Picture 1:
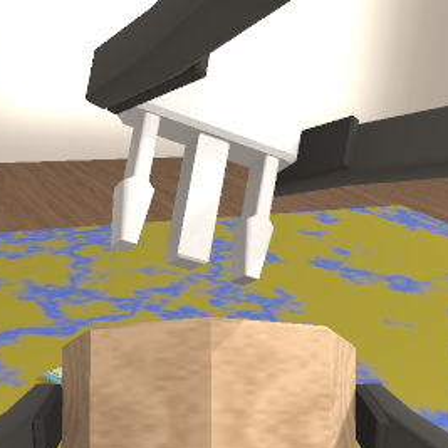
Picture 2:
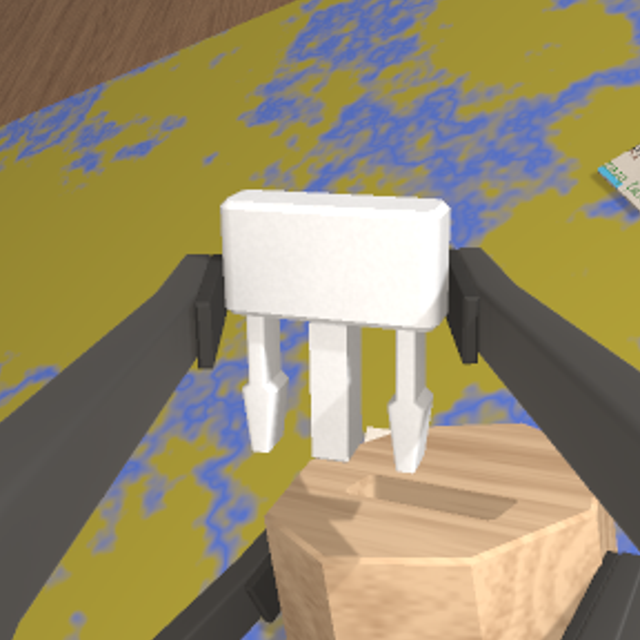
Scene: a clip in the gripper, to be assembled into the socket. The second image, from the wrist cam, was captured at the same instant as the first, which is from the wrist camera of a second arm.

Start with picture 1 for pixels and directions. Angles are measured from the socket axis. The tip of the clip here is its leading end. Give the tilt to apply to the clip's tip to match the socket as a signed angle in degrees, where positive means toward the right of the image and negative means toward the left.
+10°

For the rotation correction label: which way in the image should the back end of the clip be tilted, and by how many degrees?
Left, 10°

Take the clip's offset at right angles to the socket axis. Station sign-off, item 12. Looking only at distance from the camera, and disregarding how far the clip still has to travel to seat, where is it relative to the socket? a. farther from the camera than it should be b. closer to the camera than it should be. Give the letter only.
b

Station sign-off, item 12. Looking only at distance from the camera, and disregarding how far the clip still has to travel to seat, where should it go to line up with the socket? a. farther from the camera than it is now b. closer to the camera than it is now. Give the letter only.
a

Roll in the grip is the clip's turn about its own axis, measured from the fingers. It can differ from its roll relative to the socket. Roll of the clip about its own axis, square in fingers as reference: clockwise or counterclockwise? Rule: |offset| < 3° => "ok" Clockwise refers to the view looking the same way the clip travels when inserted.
Clockwise

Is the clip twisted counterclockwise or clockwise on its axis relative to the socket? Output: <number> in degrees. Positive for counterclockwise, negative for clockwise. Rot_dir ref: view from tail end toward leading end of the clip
+22

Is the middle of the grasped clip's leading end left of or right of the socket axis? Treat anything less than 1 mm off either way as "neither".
Left

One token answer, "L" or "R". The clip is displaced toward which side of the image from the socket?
L
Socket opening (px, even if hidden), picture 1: (219, 340)
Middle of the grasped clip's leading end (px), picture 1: (185, 263)
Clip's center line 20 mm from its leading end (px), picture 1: (204, 158)
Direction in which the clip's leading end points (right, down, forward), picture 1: [-0.17, 0.98, -0.09]
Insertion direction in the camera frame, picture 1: [0.00, 1.00, -0.07]
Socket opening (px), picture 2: (427, 495)
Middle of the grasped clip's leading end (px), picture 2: (337, 451)
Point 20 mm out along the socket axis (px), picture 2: (409, 380)
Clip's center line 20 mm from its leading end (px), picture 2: (335, 333)
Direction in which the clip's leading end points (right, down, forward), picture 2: [0.03, 0.95, 0.30]
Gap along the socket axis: 11.9 mm
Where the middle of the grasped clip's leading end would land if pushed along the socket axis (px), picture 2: (349, 520)
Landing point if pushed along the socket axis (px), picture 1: (185, 328)
